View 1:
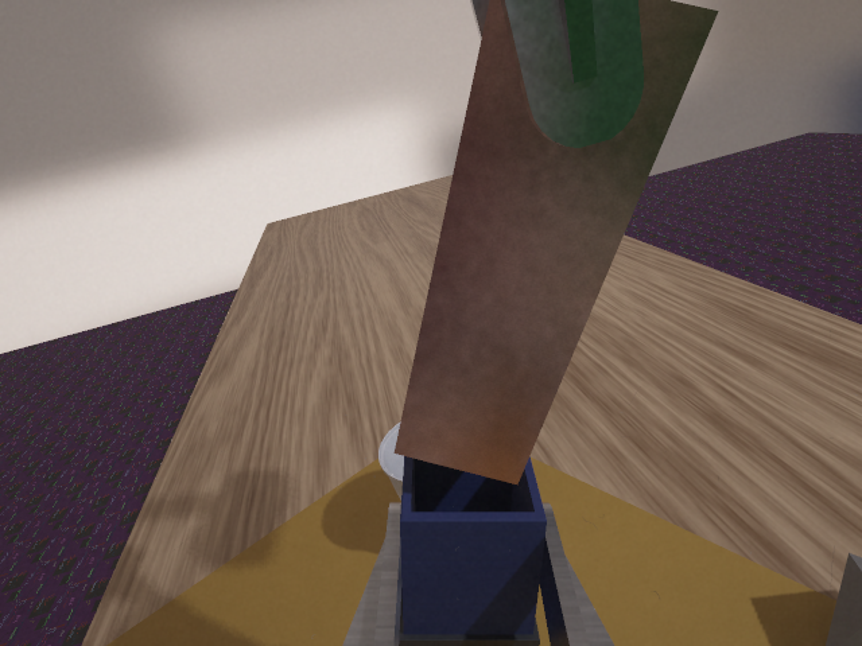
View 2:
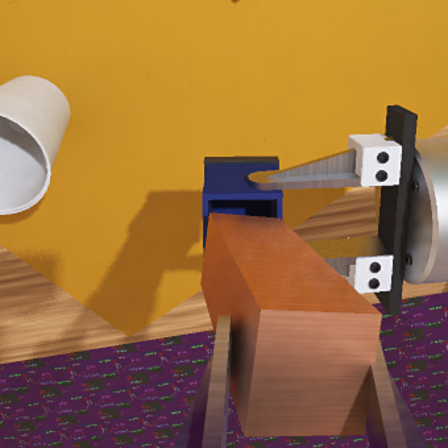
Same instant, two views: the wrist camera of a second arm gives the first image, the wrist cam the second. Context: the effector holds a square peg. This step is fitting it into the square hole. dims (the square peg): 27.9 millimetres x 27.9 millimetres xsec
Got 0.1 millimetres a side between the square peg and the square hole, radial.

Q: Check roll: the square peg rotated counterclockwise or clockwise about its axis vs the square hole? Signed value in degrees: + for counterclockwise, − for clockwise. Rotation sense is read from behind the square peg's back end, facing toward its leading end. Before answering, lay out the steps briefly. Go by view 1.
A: Across its leading end, its midline runs from [406, 410] to [519, 439]
Matched to the square hole, that would run from [405, 416] to [518, 432]
So it's rolled about 9° clockwise
=> -9
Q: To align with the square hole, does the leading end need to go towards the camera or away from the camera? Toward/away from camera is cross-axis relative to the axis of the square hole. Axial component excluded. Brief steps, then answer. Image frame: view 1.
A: View 1: leading end at [462, 424], square hole at [468, 470]
View 2: leading end at [240, 250], square hole at [242, 231]
Let g be the gap along the axis, d the offset away from view 1's camera, and s the offset to the right in view 1
s ≈ -1.9 mm
In view 1 it looks 10.5 mm out along the axis: 0.76 g + 0.64 d + 0.01 s = 10.5
In view 2 it looks -1.0 mm across the axis (right is positive): -0.99 d + 0.11 s = -1.0
Solving: g = 13.2 mm, d = 0.8 mm
=> Towards
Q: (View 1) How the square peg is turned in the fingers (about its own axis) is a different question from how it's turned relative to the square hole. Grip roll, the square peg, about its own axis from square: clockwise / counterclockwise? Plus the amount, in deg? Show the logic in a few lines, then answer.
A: Across its leading end, its midline runs from [406, 410] to [519, 439]
Square in the fingers, that would run from [405, 415] to [518, 434]
So it's rolled about 7° clockwise
=> 7 deg clockwise
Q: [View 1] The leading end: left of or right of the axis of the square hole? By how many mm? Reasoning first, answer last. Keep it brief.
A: Leading end at [462, 424], square hole at [468, 470]
Gap along the axis ≈ 13.1 mm
Pushed straight in, it lands at [461, 468]
Its miss has a component of 7.5 px left
Scale that way ≈ 4.01 px/mm
Offset = 7.5 / 4.01 = 1.9 mm
=> 1.9 mm left
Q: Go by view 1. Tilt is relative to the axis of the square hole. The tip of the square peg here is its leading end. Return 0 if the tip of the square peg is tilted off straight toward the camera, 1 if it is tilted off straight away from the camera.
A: 1
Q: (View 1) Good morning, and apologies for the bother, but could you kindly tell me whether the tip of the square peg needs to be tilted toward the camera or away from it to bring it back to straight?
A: Toward
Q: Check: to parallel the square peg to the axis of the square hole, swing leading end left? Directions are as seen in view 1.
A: No
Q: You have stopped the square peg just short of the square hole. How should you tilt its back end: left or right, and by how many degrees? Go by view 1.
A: Left, 11°
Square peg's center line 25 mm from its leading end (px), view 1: [487, 343]
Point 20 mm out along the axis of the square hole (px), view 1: [471, 402]
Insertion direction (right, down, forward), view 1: [0.00, 0.91, 0.42]
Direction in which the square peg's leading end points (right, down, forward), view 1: [-0.18, 0.81, 0.56]
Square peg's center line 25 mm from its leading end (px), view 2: [253, 272]
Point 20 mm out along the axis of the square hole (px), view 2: [243, 255]
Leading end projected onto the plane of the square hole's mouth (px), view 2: [240, 235]
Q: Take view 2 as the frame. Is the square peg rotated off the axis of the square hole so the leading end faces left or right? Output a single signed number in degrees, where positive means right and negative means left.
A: -10
